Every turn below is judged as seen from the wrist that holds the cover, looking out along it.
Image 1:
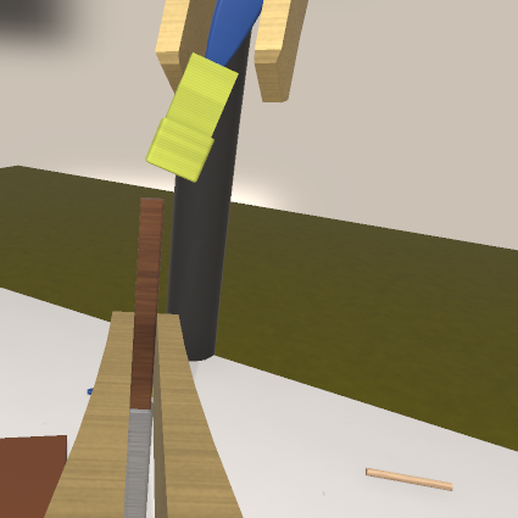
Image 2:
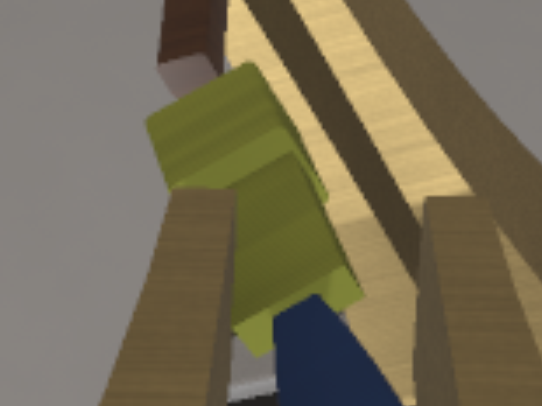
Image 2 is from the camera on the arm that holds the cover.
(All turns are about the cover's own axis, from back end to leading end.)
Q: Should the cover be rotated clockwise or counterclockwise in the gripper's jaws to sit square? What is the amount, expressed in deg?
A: 25° clockwise
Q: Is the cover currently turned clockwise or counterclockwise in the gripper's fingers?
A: counterclockwise
